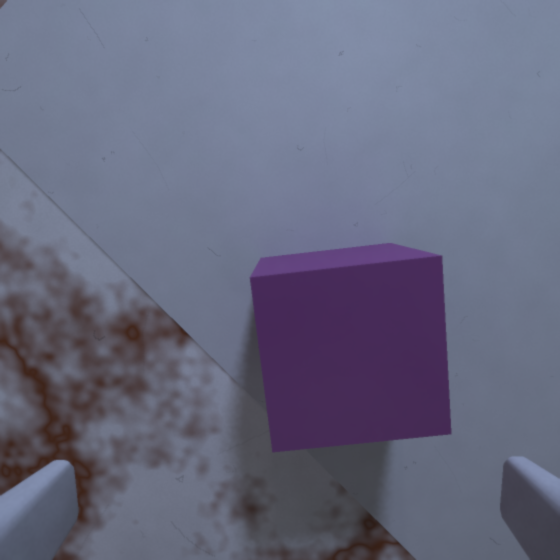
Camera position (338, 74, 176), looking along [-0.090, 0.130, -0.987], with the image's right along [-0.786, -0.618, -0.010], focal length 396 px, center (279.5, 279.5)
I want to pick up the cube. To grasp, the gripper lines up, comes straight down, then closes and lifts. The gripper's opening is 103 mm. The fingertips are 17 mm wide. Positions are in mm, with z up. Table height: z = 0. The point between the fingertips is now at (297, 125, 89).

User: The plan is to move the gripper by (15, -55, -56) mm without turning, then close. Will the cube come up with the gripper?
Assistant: Yes.
